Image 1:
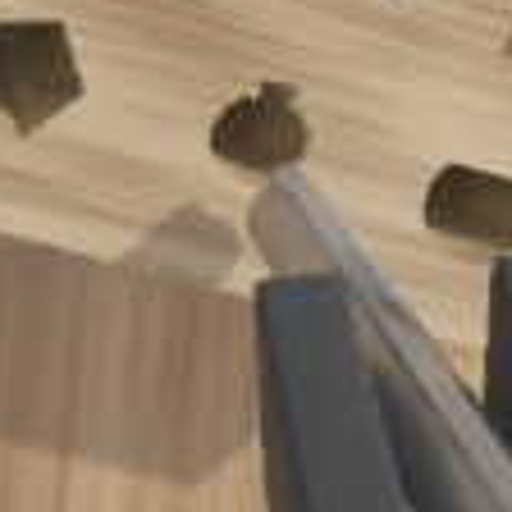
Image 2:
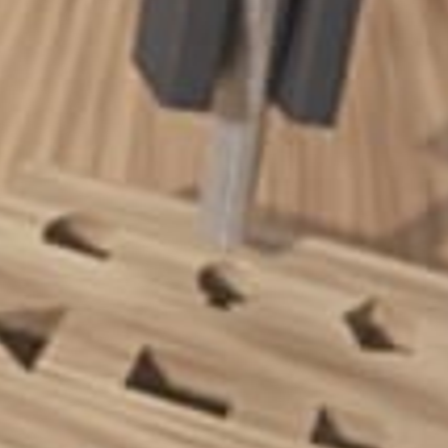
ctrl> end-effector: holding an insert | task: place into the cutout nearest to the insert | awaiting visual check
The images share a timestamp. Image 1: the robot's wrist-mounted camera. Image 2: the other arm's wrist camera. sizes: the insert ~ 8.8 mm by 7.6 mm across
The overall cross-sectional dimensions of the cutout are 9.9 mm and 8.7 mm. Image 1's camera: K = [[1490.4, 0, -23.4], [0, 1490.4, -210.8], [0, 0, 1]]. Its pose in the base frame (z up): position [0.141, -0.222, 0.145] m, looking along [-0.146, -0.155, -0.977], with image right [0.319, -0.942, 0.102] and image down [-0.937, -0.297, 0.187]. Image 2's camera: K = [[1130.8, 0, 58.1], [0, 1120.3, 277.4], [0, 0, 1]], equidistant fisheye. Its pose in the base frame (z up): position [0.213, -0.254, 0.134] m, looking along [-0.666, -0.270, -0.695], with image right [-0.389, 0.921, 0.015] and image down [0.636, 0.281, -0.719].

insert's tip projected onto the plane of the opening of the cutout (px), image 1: (270, 188)

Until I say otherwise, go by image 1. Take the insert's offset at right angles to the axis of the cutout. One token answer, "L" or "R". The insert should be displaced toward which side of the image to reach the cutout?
L

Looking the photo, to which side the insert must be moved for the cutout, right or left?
Left
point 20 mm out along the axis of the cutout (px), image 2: (247, 170)
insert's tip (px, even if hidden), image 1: (288, 215)

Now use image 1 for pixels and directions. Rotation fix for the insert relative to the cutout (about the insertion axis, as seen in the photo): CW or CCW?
CW

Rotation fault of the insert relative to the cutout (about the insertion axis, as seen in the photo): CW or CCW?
CCW
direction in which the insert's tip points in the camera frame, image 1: [-0.10, -0.19, 0.98]
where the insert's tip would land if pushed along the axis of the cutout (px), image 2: (218, 259)
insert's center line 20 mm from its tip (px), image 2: (240, 116)
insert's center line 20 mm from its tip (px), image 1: (373, 344)
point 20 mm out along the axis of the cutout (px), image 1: (334, 253)
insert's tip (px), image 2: (222, 232)

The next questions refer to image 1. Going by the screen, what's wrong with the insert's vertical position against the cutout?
It's low

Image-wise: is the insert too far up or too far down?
Too far down
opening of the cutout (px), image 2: (229, 281)
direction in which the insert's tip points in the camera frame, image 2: [-0.02, 0.72, 0.69]
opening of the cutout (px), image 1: (258, 142)

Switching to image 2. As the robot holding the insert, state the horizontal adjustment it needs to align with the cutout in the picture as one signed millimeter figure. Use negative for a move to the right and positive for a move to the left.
-2 mm

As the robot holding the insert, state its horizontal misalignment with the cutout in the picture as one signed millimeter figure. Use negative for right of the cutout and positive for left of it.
+2 mm
